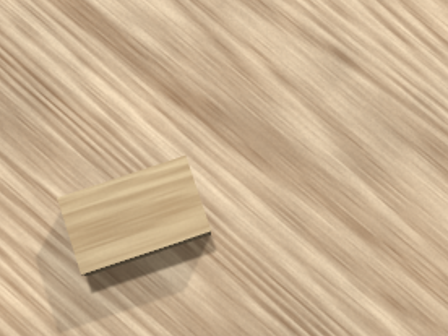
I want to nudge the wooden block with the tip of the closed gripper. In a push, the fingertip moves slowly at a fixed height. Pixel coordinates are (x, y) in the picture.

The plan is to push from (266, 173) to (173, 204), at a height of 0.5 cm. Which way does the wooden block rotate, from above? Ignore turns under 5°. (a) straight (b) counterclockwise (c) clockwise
a
